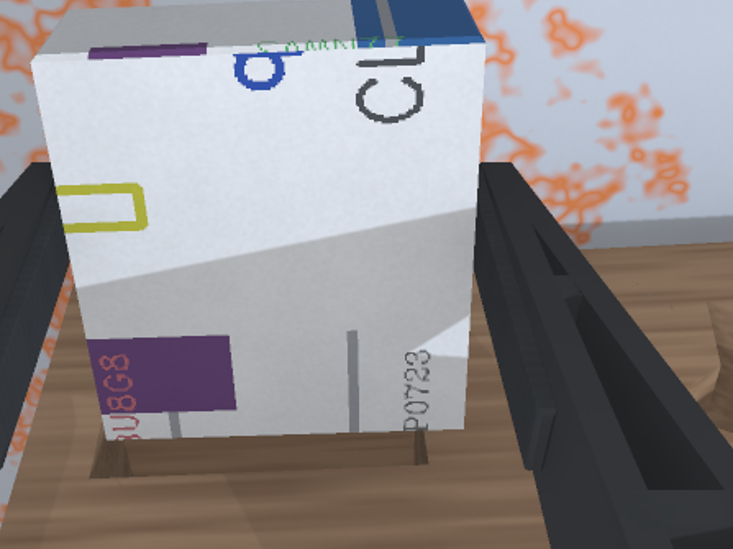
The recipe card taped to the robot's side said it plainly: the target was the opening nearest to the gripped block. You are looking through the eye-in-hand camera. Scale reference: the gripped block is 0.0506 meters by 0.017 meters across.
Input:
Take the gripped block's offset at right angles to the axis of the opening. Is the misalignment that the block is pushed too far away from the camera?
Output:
No
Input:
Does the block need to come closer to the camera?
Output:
No.
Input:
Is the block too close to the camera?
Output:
Yes.
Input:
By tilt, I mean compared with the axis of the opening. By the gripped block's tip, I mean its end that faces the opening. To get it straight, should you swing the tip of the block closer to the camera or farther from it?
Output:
farther
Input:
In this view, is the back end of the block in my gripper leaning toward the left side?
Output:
No
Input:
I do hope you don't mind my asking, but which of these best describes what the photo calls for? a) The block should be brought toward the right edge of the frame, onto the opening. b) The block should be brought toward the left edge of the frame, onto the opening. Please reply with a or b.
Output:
b
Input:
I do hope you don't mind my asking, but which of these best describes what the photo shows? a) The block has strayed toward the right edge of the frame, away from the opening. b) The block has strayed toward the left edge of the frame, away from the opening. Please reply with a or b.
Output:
a
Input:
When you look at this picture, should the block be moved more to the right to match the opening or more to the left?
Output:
left
